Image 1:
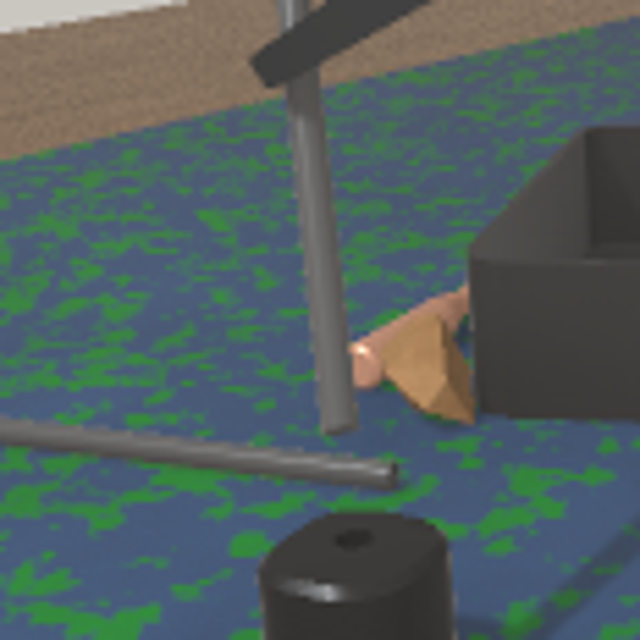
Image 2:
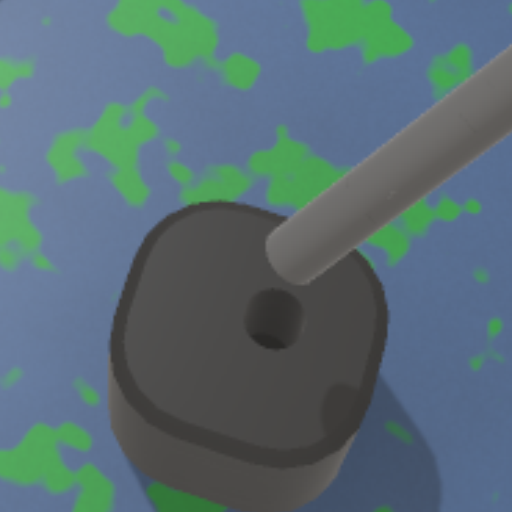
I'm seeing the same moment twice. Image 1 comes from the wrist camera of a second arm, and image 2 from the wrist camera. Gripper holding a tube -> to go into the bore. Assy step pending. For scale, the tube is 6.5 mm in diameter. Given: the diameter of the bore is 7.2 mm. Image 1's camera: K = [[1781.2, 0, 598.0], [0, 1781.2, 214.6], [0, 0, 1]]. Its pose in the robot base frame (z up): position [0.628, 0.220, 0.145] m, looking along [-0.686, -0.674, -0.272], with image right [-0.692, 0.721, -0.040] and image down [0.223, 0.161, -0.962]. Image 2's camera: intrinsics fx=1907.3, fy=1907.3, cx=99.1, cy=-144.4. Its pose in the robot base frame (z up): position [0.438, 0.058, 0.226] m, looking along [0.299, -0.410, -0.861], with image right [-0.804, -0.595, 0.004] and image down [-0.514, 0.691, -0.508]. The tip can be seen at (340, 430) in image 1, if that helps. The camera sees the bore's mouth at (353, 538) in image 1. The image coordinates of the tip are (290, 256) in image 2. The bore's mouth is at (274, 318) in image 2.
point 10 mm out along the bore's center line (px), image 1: (349, 485)
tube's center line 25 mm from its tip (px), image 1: (325, 289)
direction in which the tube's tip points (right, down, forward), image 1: [0.15, 0.94, -0.30]
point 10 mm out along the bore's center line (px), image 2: (282, 291)
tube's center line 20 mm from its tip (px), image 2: (409, 166)
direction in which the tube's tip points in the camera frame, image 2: [-0.53, 0.58, 0.62]
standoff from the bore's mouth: 19.9 mm
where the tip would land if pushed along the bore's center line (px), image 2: (275, 313)
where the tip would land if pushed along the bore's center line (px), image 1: (350, 538)

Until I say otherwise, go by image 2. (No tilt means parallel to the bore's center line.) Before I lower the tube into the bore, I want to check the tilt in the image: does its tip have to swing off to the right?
Yes

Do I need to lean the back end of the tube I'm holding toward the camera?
Yes.

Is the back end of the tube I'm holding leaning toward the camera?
No.

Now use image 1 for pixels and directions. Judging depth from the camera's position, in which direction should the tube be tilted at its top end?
Toward the camera's position

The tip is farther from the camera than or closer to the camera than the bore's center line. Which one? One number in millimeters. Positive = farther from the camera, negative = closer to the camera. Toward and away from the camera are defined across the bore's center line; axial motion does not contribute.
+0.3
